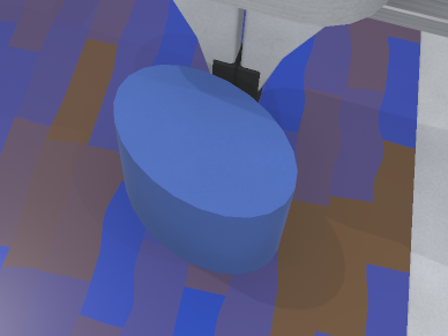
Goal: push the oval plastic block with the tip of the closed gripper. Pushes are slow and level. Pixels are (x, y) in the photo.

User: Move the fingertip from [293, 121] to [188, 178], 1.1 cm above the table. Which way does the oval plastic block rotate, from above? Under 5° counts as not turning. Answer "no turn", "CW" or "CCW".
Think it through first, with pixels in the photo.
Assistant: In the photo, it goes mostly left.
The center of mass is at [201, 171]. Projected to the push's height, it's at [200, 188].
The push's line passes above the center of mass.
Pushing left, above the center of mass, turns it counterclockwise.
Answer: CCW
